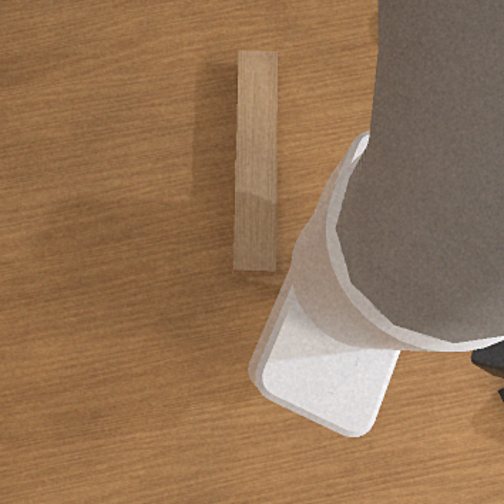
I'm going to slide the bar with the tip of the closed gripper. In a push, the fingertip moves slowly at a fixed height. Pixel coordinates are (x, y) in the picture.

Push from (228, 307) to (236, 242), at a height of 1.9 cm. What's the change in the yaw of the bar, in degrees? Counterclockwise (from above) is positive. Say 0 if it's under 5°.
0
